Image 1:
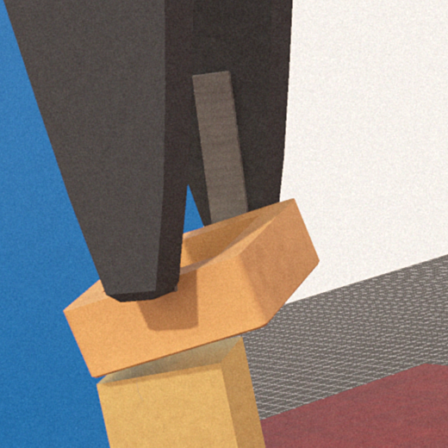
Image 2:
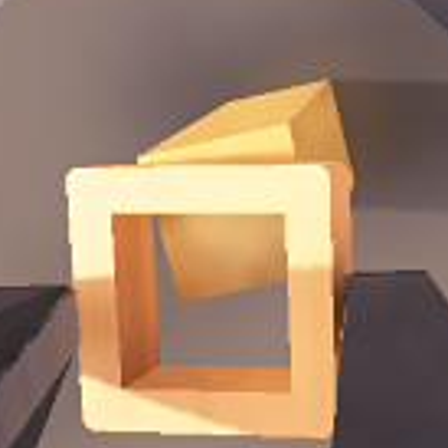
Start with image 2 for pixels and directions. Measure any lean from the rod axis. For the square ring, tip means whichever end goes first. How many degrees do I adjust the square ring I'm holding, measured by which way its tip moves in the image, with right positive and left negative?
-8°
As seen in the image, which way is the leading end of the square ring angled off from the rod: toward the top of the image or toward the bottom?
bottom
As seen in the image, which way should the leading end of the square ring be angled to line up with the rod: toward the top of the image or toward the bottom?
top
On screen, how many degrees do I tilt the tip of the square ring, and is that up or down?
8°, up
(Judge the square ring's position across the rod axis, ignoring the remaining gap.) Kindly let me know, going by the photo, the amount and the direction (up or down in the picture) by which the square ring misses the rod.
Down, 5.8 mm
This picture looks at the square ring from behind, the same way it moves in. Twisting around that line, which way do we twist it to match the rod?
Counterclockwise.
